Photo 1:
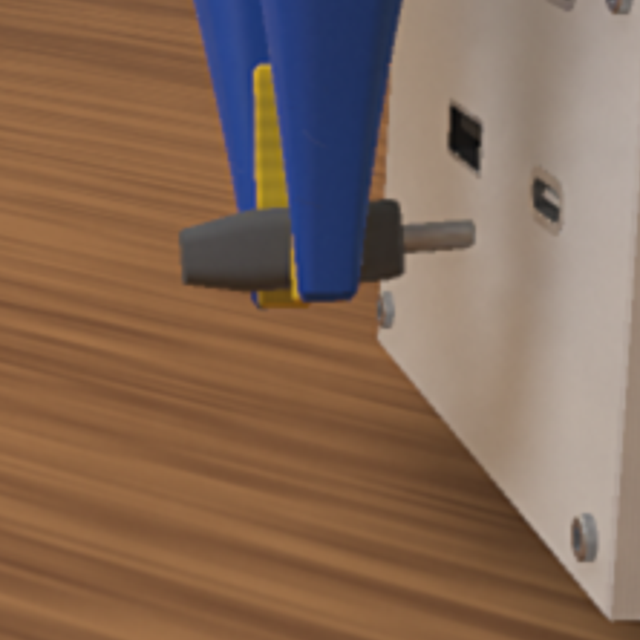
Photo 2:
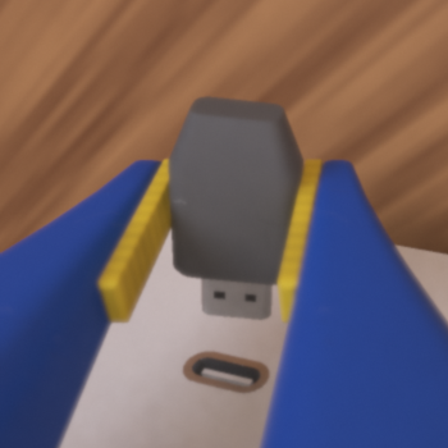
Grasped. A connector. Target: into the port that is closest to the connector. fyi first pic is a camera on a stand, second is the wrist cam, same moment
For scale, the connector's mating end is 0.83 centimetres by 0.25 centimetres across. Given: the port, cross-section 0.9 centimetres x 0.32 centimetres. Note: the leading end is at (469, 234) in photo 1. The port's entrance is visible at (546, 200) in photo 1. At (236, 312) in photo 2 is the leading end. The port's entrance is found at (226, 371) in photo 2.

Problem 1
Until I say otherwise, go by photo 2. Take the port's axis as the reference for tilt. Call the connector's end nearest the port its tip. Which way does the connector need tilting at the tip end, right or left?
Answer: Right
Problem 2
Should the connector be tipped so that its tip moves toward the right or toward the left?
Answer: Its tip should move toward the right.
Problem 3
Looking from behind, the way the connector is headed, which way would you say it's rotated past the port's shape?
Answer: Counterclockwise.
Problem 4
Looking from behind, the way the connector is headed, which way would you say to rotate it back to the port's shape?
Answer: Clockwise.
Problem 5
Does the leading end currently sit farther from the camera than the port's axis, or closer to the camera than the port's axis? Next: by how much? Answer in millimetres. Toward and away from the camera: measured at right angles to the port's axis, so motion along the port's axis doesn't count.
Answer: 2 mm farther
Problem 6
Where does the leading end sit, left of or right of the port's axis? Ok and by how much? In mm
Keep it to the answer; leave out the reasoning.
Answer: 2 mm right
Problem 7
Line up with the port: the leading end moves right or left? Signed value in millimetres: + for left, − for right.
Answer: +2
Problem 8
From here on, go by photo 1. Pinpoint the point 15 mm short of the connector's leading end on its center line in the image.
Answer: (308, 247)
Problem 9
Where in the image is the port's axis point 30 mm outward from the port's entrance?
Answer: (227, 202)
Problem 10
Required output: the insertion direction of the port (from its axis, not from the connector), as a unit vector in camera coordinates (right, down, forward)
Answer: [0.96, 0.00, 0.27]
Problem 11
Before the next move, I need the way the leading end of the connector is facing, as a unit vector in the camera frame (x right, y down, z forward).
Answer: [0.98, -0.07, 0.16]
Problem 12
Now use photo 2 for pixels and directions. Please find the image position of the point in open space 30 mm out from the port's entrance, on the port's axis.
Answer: (185, 159)
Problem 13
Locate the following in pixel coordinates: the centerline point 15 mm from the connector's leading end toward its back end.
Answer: (237, 205)
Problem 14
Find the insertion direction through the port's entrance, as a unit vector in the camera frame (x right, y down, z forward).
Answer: [0.00, 0.83, 0.56]
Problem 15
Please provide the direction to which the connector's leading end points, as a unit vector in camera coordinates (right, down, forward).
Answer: [-0.12, 0.86, 0.50]
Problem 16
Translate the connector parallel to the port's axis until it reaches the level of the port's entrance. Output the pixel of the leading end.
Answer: (244, 354)
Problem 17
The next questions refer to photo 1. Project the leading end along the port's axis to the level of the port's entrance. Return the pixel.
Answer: (541, 233)
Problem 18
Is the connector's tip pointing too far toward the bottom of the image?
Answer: No
